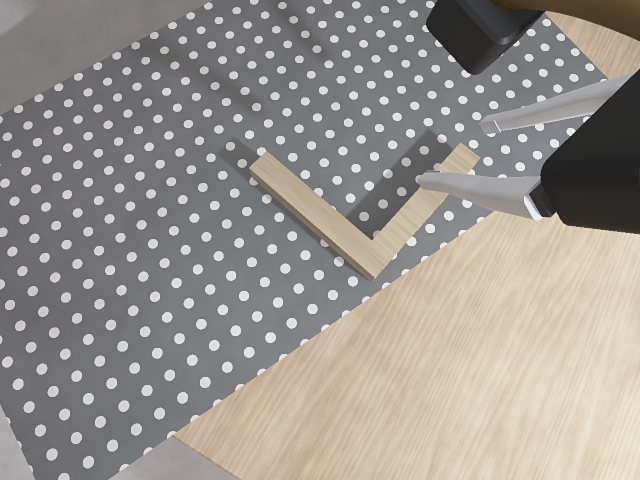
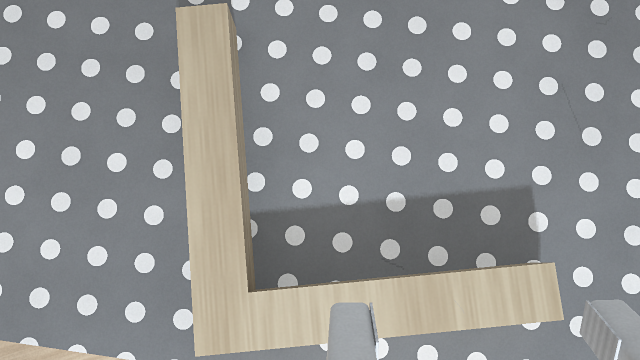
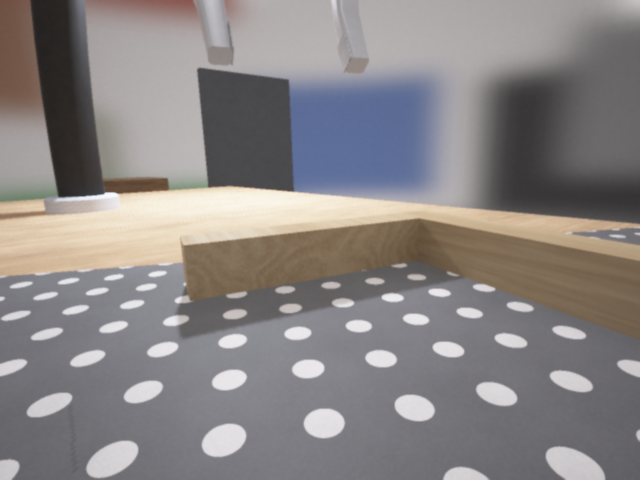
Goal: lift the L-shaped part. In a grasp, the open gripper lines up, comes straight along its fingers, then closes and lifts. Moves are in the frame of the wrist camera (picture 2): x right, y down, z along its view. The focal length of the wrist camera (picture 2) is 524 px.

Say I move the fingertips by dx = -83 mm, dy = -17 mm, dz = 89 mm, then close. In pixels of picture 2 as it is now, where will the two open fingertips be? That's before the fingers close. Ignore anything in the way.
(156, 222) and (283, 221)

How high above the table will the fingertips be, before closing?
18 mm

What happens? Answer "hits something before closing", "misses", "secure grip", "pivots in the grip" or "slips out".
secure grip
